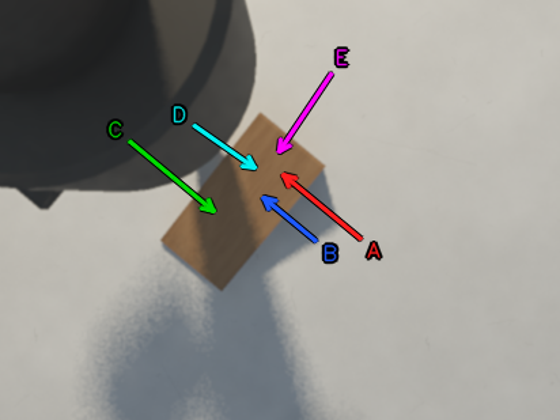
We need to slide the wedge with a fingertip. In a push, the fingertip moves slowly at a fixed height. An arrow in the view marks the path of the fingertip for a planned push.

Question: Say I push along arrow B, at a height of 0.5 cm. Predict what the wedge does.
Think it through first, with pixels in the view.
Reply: The push goes from (315, 240) to (263, 197).
In the view, it goes mostly left.
The center of mass is at (254, 188).
The push's line passes through the center of mass.
Pushing left, through the center of mass, slides it with almost no turn.
Answer: It slides along with almost no turn.
